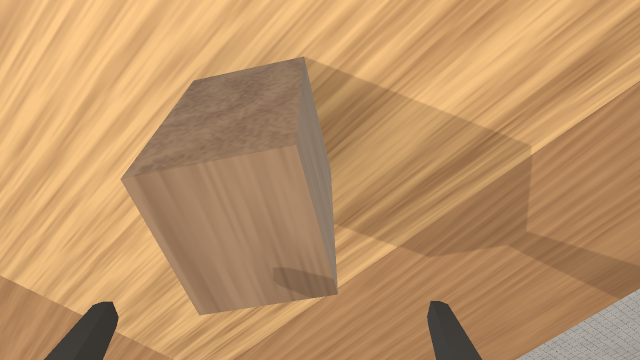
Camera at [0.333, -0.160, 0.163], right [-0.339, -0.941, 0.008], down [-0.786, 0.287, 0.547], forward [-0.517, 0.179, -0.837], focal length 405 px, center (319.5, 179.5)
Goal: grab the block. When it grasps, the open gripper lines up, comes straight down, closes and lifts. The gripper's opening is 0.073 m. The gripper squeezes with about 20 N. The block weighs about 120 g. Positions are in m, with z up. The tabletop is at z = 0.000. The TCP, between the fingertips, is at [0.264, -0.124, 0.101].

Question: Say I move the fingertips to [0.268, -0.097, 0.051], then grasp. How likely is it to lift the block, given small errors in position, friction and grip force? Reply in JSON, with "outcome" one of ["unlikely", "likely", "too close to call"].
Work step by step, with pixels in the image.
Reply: Open fingertips: [103, 203] and [316, 204]
Their height above the table: 0.051 m
Way in: a finger hits the block at [324, 243].
Answer: {"outcome": "unlikely"}

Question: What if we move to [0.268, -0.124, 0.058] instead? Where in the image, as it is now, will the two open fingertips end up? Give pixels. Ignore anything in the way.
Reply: [165, 192] and [395, 192]

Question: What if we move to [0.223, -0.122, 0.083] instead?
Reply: [209, 346] and [436, 345]
